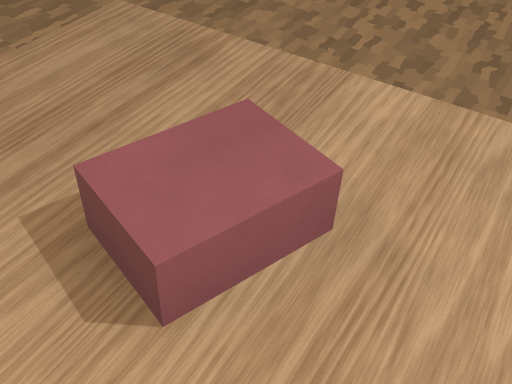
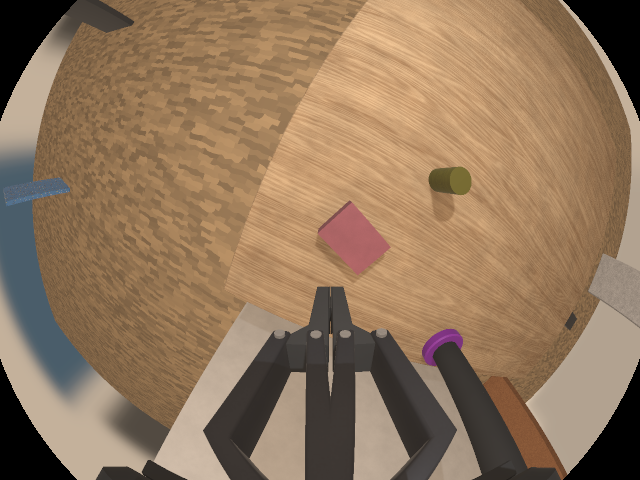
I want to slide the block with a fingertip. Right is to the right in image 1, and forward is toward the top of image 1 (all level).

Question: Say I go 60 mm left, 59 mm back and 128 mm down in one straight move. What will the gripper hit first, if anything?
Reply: Nothing
